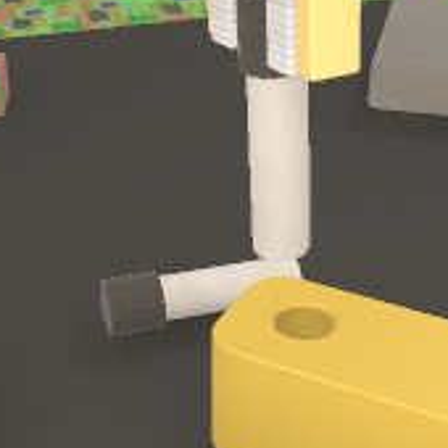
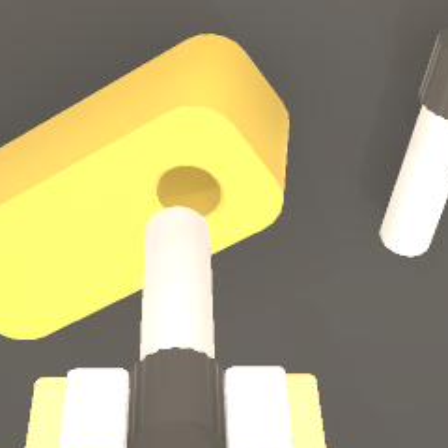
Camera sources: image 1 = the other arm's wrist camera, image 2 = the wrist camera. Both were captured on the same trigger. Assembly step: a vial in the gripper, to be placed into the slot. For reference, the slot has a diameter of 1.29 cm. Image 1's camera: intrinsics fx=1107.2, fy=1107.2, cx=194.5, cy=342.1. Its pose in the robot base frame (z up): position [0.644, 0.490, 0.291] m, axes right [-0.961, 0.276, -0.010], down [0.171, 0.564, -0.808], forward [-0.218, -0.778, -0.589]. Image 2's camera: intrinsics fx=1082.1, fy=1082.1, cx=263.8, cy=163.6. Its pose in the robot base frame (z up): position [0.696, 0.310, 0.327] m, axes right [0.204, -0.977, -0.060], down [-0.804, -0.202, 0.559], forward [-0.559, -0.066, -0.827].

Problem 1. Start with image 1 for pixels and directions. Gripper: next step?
Tilt the vial's rear end 4° right and 6° towards the camera, pivoting on its tip. Move the vial 5.5 mm right and 2.9 mm away from the camera. Then guide it straight in.

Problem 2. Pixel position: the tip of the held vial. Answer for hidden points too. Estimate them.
[281, 249]

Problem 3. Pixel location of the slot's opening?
[304, 319]

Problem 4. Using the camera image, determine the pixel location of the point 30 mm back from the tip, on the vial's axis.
[277, 105]

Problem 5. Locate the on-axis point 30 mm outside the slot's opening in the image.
[311, 195]

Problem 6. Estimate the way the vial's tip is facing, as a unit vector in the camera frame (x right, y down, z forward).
[0.06, 0.87, 0.49]

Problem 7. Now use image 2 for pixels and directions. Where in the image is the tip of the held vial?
[177, 229]

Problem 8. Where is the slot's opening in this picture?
[188, 195]

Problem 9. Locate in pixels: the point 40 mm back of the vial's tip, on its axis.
[177, 395]

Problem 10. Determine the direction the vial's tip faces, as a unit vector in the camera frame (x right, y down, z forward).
[-0.06, -0.57, 0.82]

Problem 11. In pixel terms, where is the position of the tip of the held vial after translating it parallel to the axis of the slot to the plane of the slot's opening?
[190, 169]

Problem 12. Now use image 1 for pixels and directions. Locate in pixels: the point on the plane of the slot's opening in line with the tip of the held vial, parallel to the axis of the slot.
[278, 326]

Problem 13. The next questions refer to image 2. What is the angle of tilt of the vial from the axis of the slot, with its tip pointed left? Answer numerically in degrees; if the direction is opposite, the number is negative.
7
